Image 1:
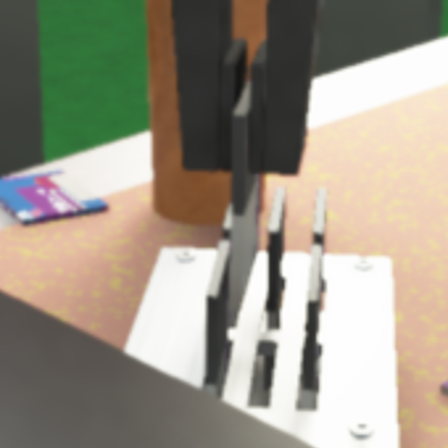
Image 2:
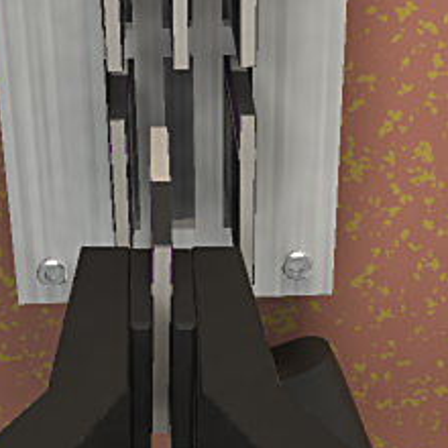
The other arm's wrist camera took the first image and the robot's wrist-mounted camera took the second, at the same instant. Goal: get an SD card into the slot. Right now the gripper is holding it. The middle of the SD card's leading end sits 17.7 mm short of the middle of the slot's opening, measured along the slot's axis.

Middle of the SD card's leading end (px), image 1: x=244, y=281
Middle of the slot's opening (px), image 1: x=263, y=372
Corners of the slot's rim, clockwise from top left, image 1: x=257, y=339, x=279, y=340, x=270, y=409, x=245, y=408
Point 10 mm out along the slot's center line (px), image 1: x=264, y=320
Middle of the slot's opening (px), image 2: x=180, y=146
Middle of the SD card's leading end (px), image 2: x=157, y=214
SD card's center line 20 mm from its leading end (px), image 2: x=159, y=290
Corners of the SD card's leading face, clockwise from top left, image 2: x=150, y=127, x=167, y=127, x=164, y=294, x=149, y=294
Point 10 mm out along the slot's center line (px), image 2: x=182, y=175
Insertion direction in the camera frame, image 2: [0.00, -0.52, 0.85]
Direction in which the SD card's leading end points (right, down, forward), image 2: [0.00, -0.52, 0.85]
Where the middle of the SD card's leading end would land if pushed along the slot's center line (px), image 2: x=156, y=159
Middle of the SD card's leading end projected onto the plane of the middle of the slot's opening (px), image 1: x=242, y=376
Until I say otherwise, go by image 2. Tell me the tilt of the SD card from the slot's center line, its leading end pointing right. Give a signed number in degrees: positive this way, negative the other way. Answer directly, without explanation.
0.0
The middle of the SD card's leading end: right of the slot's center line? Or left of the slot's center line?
Left
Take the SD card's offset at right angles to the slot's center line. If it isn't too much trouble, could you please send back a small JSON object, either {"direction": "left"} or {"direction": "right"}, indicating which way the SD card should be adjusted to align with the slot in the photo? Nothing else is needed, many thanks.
{"direction": "right"}
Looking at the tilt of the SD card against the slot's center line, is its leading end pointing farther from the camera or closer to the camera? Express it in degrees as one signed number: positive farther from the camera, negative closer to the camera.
0.0
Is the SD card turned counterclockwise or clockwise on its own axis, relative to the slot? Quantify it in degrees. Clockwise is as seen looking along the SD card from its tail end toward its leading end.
2.2° clockwise
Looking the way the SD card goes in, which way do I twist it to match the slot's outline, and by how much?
Counterclockwise, 2.2°
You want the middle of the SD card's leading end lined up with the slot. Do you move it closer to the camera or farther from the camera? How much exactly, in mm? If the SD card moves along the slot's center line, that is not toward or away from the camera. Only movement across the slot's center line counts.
1.8 mm closer
